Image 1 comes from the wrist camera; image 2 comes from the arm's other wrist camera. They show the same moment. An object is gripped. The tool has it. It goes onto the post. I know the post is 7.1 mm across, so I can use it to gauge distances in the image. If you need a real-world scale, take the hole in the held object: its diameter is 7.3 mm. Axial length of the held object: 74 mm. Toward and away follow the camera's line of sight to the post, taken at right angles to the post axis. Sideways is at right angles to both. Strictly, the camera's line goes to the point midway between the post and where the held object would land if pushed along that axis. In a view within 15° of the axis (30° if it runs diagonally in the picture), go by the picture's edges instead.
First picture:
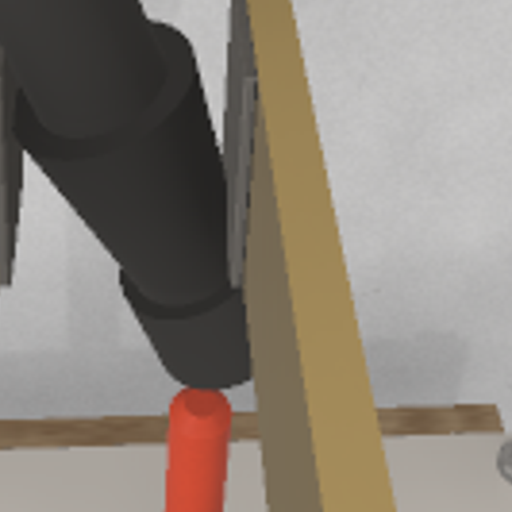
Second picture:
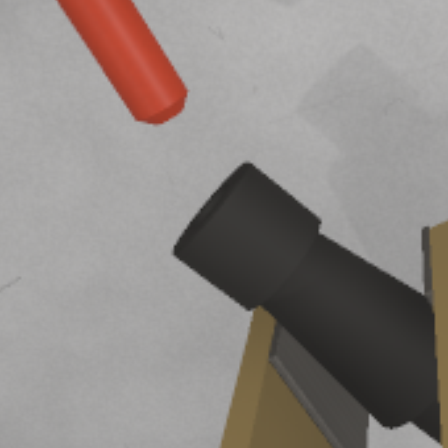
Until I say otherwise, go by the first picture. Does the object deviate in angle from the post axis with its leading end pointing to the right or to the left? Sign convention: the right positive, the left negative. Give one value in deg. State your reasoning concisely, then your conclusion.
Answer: Leading end at x=224, y=329
30 mm back along its center line: x=126, y=134
If it were straight, that would be at x=241, y=117
The difference has a component of 113.9 px to the left
At about 10.61 px/mm, that's 113.9 / 10.61 = 10.7 mm
Its rear end leans asin(10.7 / 30) = 21° that way, so its leading end points to the right
So: 21
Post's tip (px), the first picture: x=201, y=402
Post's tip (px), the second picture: x=169, y=116
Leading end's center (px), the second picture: x=209, y=206
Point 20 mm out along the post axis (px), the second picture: x=254, y=249
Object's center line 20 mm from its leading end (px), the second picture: x=331, y=300
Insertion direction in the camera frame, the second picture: [-0.44, -0.82, -0.37]
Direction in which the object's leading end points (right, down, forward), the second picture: [-0.73, -0.62, -0.27]
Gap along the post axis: 12.3 mm
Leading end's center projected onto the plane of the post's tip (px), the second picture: x=155, y=123
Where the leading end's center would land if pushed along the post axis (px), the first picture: x=218, y=402

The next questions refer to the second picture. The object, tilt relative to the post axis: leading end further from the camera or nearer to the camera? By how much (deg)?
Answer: Further, 9°

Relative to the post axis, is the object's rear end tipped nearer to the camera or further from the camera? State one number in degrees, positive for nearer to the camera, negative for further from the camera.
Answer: 9
